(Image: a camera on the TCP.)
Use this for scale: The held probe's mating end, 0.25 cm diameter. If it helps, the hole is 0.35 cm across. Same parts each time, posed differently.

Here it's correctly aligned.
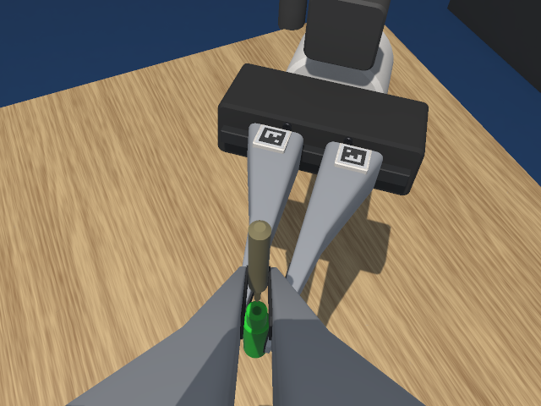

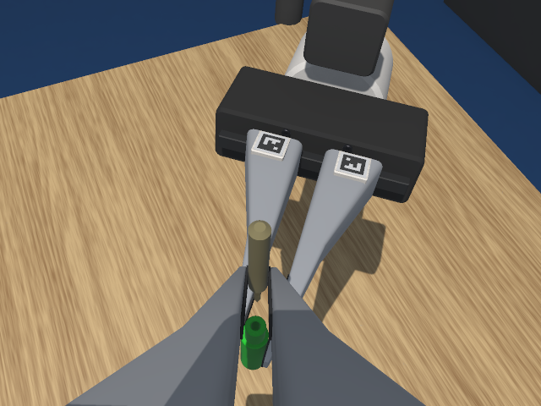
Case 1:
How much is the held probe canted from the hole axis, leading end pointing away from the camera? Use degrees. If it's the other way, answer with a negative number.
-1
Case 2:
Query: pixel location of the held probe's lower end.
[257, 301]
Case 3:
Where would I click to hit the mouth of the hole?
[255, 325]
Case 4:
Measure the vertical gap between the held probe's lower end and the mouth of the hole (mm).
9.4
